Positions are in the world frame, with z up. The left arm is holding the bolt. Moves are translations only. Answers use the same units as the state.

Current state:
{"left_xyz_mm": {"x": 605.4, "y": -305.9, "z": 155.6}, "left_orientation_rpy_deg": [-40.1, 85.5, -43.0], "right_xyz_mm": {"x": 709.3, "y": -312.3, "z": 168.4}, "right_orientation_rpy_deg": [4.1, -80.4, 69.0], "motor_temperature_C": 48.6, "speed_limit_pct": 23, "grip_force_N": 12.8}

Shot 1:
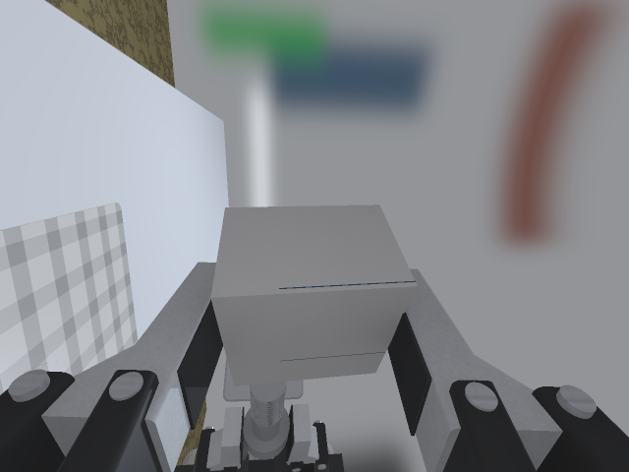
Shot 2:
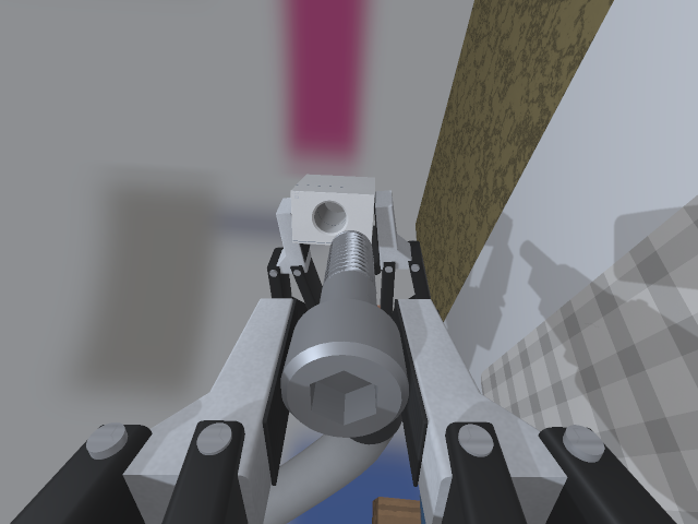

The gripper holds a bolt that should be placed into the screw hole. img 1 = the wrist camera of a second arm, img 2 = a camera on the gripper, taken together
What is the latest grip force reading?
12.8 N
